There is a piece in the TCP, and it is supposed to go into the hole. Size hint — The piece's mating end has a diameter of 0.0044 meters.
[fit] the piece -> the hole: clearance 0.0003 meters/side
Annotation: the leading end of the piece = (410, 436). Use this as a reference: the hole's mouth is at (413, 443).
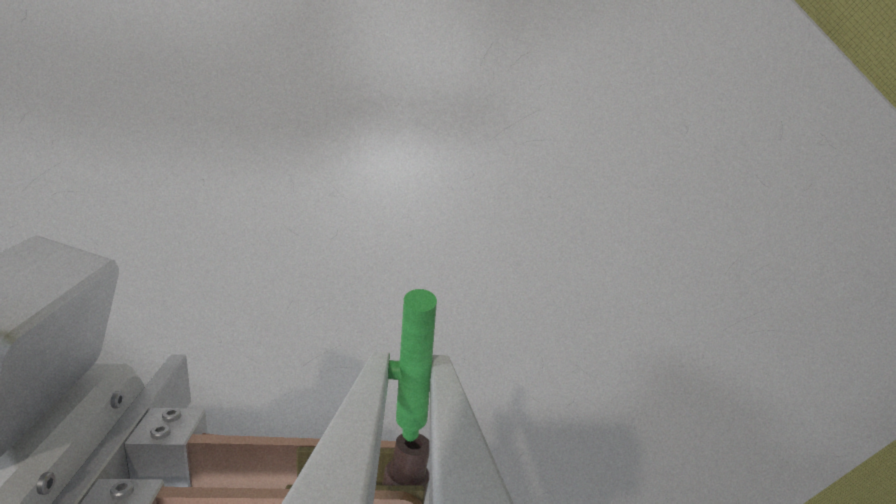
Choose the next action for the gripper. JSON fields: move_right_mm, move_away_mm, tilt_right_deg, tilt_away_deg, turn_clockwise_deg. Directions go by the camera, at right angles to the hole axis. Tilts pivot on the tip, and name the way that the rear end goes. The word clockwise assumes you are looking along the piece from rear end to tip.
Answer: {"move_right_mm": 1.2, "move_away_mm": 1.1, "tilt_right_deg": 4, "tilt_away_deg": 19, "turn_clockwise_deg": 0}

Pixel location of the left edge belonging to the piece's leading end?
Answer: (405, 436)

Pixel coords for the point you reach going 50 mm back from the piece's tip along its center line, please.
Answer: (420, 302)

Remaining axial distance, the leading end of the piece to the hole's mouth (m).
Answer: 0.003 m

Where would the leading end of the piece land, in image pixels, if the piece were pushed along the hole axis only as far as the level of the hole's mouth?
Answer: (408, 445)
